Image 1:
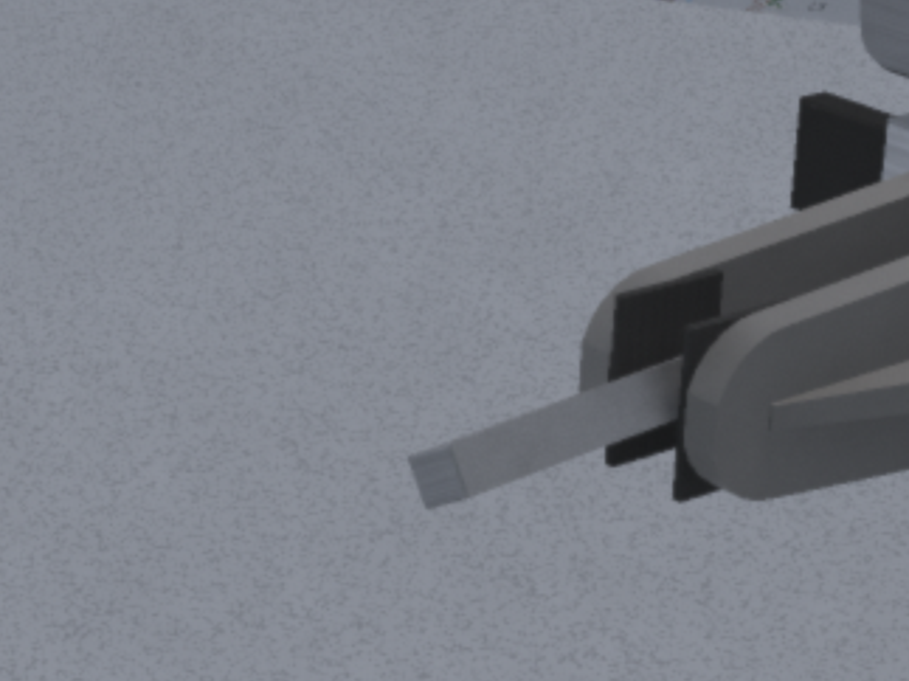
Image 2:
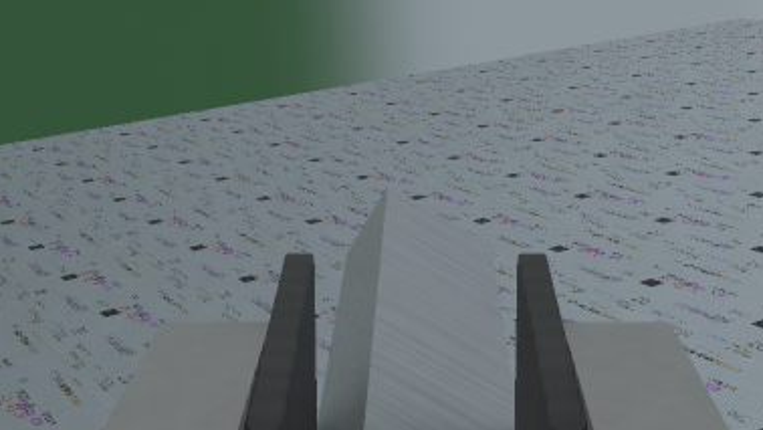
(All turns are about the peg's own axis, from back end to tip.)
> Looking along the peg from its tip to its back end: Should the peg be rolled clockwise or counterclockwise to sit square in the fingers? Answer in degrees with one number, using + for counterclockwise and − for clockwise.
-30
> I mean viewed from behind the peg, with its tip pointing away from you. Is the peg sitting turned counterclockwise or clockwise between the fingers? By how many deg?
30 degrees clockwise
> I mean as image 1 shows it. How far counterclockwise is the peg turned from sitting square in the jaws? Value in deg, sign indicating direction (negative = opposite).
30
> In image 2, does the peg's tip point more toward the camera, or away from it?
away
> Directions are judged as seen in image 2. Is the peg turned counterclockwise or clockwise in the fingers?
clockwise
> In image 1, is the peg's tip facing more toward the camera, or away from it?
toward
